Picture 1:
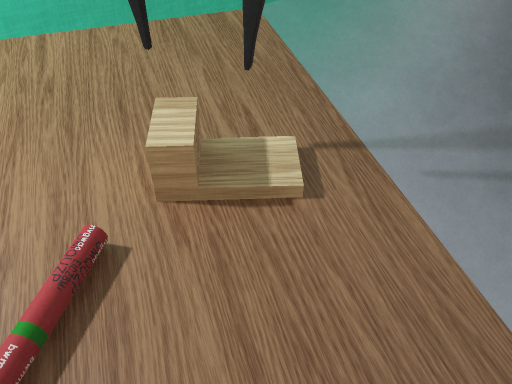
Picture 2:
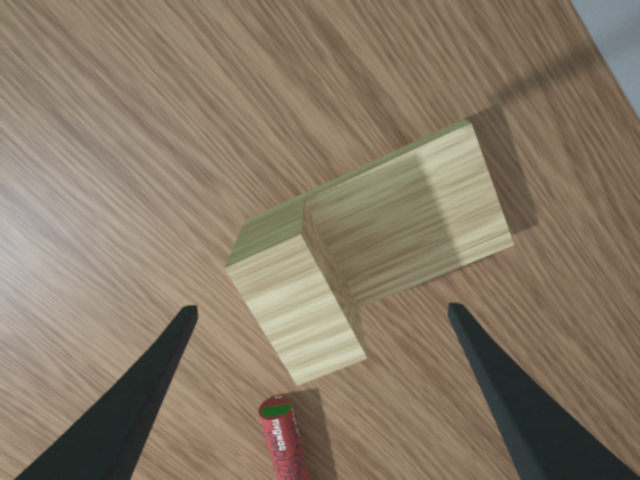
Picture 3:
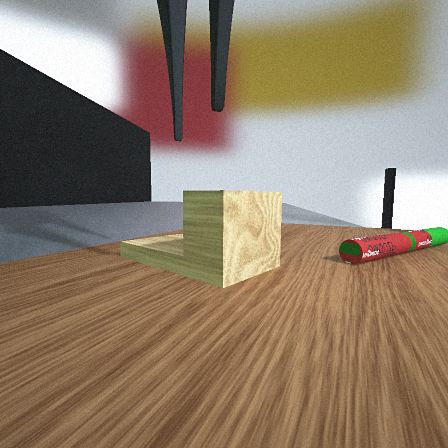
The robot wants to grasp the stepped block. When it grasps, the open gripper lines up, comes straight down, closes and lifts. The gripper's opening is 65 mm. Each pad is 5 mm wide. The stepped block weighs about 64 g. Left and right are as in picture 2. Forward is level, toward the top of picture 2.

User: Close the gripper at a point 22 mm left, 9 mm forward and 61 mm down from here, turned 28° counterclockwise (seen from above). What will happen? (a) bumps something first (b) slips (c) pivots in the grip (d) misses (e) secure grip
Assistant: d
